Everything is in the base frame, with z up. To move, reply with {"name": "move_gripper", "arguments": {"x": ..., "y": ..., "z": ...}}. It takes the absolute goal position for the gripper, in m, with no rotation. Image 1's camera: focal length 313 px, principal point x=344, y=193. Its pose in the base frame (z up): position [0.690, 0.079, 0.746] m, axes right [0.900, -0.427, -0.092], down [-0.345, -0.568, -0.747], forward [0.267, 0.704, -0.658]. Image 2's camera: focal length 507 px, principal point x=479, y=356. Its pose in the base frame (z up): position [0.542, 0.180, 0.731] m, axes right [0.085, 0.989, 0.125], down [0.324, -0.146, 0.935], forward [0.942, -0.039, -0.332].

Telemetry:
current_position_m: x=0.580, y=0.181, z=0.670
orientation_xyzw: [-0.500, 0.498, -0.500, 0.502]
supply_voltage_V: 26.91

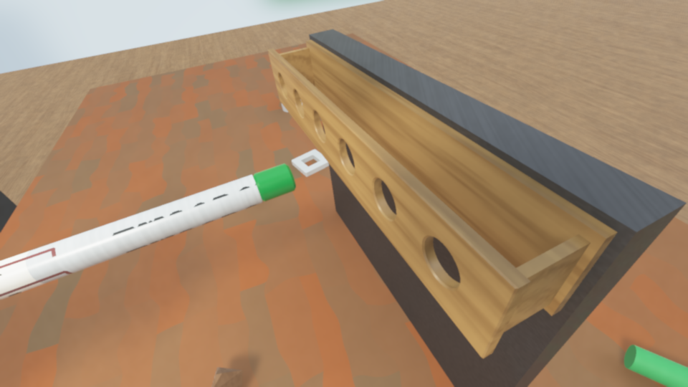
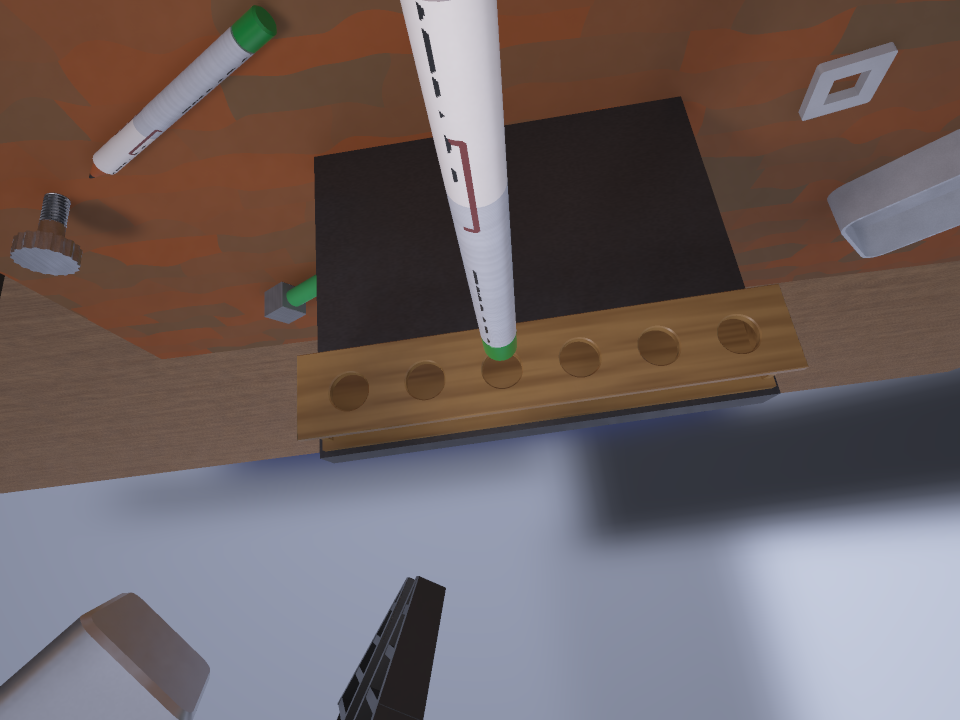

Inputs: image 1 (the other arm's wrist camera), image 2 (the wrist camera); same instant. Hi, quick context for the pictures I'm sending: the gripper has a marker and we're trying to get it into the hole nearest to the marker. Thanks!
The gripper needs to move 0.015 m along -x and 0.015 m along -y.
{"name": "move_gripper", "arguments": {"x": 0.565, "y": 0.166, "z": 0.670}}
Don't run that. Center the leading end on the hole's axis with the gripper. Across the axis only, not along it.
{"name": "move_gripper", "arguments": {"x": 0.580, "y": 0.180, "z": 0.671}}
